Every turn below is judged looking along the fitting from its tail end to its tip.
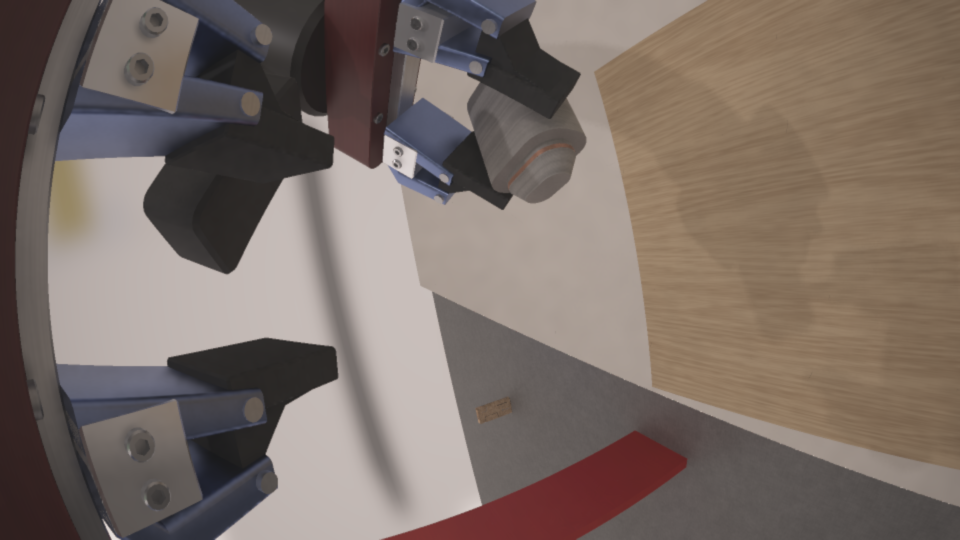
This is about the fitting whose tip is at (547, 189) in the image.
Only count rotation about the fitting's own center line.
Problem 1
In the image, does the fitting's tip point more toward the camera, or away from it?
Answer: Toward
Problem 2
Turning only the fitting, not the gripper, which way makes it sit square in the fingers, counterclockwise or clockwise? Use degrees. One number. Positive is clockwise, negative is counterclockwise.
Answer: 11
